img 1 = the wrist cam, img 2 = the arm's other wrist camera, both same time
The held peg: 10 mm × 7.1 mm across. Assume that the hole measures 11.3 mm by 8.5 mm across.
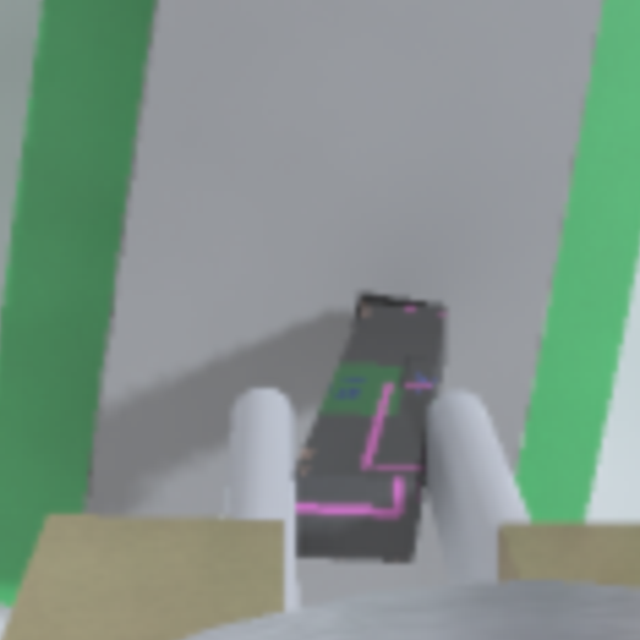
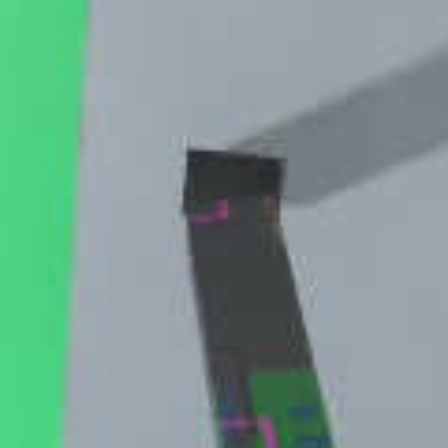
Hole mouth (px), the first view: [398, 331]
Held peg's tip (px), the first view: [404, 334]
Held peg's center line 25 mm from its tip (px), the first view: [391, 380]
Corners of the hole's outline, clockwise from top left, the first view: [358, 291], [449, 305], [437, 371], [347, 357]
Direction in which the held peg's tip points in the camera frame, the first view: [0.12, -0.20, 0.97]
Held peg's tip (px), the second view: [230, 228]
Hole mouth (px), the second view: [233, 186]
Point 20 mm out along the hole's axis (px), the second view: [229, 274]
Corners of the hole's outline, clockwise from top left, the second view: [187, 147], [286, 158], [278, 224], [181, 213]
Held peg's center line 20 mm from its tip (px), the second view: [249, 324]
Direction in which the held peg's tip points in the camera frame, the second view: [-0.15, -0.57, 0.81]
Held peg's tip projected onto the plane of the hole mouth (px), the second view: [232, 196]
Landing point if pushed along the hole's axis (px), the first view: [400, 321]

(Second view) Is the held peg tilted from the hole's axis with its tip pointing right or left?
Left

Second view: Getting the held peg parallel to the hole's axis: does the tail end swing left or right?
Left

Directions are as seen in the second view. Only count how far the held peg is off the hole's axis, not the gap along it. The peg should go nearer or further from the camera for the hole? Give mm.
Nearer, 1.3 mm.

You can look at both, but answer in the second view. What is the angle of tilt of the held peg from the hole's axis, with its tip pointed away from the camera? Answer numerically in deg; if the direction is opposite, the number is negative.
-1

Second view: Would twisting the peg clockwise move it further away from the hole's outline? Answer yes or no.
No

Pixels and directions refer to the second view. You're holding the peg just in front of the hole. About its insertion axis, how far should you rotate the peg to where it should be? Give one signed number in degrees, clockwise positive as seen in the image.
+8°
